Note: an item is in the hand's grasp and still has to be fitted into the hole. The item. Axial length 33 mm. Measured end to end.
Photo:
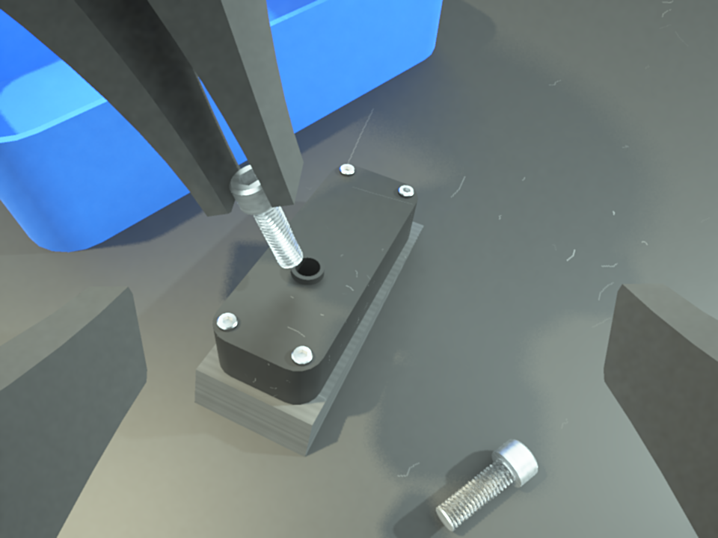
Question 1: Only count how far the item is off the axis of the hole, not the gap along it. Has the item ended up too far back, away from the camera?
No
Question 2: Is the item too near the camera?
Yes
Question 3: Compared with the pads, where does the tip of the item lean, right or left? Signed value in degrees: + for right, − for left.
0
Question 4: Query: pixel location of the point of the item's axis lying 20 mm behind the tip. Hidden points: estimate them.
(267, 211)
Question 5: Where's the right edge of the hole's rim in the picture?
(320, 267)
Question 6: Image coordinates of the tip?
(291, 259)
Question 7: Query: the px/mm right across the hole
3.1
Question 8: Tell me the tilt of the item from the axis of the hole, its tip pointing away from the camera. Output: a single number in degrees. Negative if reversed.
-2
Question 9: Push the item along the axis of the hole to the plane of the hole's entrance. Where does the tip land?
(291, 277)
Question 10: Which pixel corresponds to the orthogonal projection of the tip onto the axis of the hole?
(308, 249)
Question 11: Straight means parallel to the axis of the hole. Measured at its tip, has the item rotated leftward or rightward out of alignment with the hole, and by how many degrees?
Rightward, 19°
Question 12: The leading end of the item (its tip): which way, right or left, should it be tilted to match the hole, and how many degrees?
Left, 19°
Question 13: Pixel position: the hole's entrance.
(307, 266)
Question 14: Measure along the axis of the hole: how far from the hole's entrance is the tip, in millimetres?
8.4 mm
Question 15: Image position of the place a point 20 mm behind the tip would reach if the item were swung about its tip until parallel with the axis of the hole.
(291, 210)
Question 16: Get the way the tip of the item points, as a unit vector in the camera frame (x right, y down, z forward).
[0.24, 0.65, 0.72]
